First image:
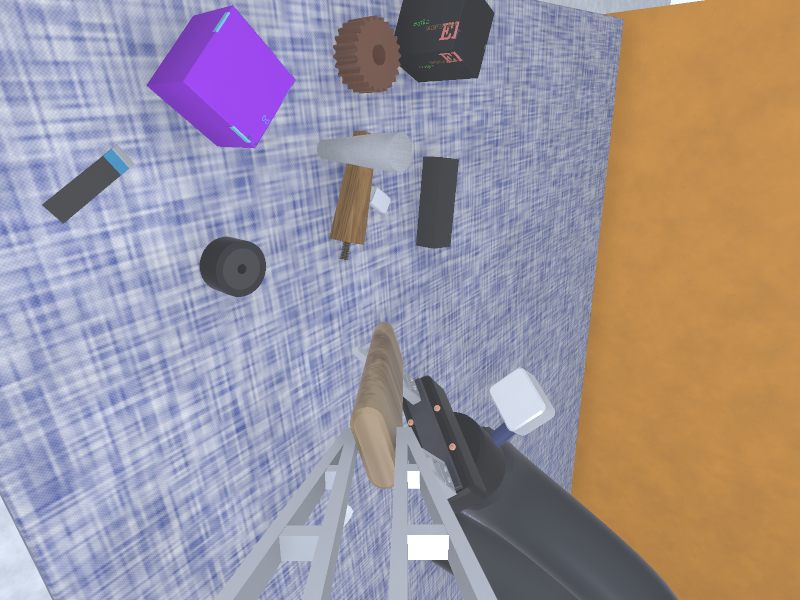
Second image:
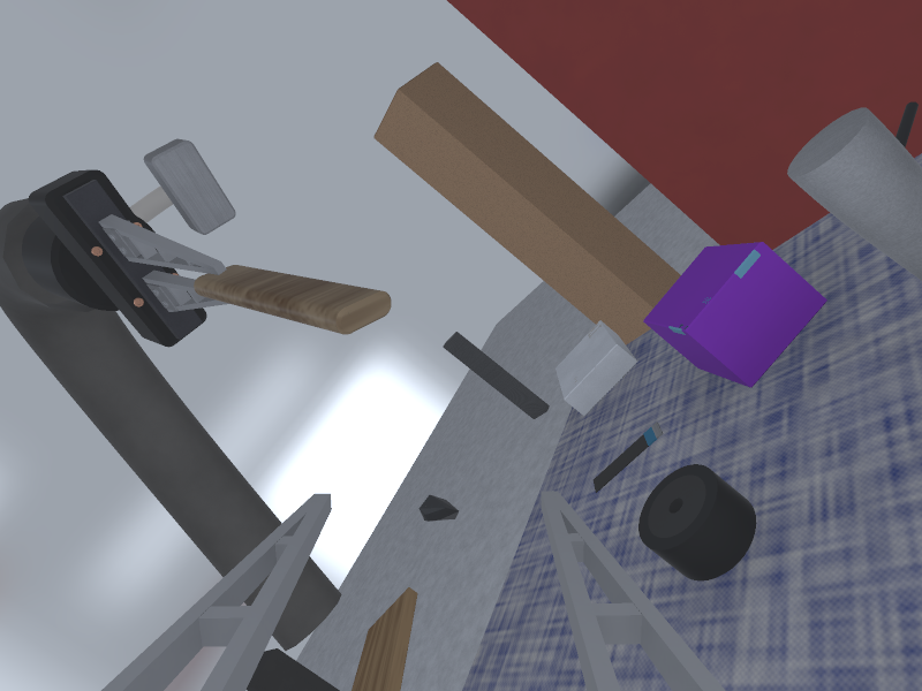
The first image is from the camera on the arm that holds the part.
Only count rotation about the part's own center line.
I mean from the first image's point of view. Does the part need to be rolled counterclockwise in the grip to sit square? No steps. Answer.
no
